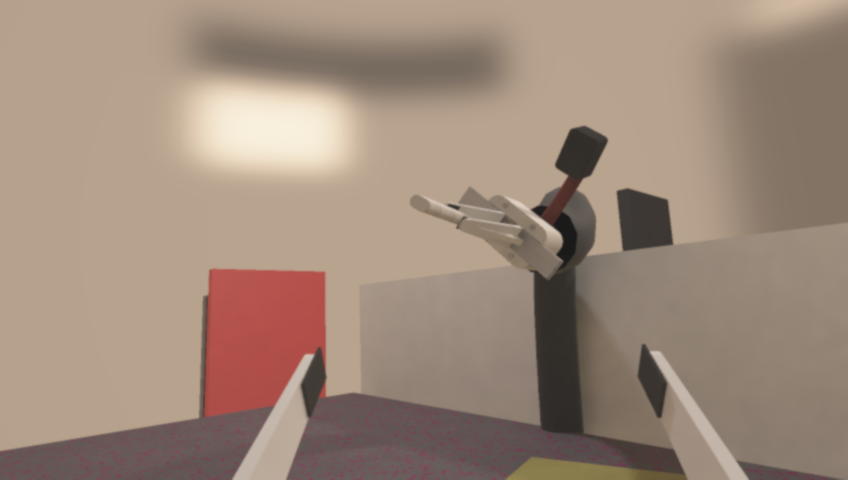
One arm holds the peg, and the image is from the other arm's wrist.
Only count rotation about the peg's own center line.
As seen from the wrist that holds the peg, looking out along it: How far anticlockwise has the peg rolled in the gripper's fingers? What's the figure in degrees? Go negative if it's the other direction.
-11
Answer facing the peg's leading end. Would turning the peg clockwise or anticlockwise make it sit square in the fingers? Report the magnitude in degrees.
11° clockwise
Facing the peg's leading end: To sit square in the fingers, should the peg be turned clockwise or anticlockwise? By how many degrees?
11° clockwise
